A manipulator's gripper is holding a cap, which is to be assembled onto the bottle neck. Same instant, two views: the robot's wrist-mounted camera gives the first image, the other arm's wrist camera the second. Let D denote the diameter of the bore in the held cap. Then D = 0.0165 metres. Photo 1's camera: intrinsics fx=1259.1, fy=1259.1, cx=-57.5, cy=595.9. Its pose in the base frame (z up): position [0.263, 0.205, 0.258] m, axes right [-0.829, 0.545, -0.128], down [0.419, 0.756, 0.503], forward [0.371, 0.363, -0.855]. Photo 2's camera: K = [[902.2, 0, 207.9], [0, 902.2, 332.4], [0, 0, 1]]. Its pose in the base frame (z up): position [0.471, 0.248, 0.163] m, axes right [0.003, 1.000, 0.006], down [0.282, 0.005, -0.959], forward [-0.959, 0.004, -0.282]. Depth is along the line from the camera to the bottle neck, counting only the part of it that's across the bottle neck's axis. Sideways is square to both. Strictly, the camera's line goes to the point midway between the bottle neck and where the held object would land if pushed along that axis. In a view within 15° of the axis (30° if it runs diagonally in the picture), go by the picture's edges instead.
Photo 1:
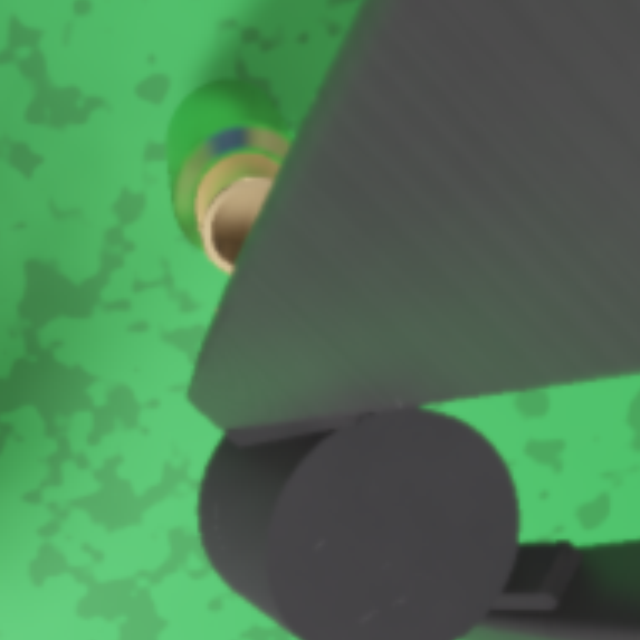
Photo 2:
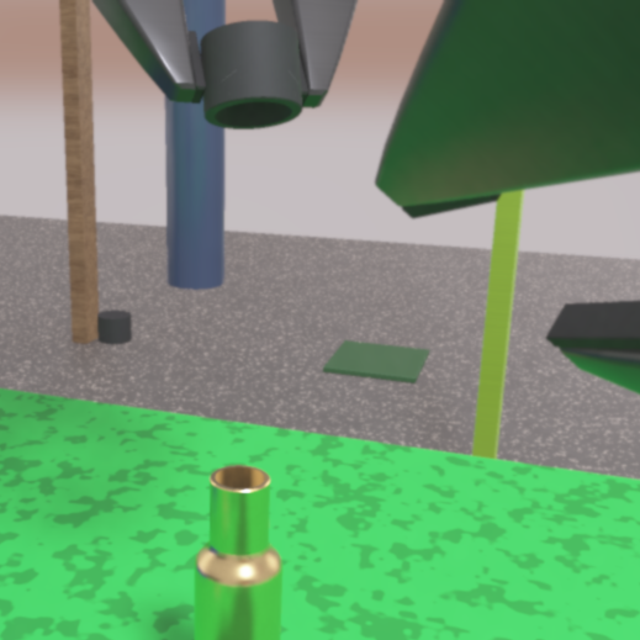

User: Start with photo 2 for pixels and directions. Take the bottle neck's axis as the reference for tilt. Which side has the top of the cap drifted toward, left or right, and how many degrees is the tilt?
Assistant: Left, 4°
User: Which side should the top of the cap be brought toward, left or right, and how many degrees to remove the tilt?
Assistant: Right, 4°
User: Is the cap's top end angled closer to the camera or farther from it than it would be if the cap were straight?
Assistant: It's angled farther from the camera.
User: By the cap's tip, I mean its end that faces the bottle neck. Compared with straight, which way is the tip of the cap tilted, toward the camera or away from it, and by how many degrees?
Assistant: Toward the camera, 21°
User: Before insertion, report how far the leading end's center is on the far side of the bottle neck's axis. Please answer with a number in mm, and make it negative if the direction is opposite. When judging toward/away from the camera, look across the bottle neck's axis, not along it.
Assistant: -3
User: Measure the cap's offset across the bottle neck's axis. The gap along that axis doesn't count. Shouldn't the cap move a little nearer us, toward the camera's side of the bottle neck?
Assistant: No
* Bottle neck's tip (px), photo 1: (252, 229)
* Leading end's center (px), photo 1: (307, 500)
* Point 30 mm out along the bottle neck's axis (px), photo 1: (271, 289)
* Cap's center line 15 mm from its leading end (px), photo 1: (387, 539)
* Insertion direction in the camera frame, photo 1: [0.13, -0.50, 0.85]
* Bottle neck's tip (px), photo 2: (240, 477)
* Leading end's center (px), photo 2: (253, 114)
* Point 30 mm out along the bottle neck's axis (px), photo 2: (242, 359)
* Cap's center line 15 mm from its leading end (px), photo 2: (249, 46)
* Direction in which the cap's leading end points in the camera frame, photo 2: [0.05, 1.00, -0.08]
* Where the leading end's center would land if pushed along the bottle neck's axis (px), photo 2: (246, 482)
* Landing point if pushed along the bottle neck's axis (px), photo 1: (238, 247)
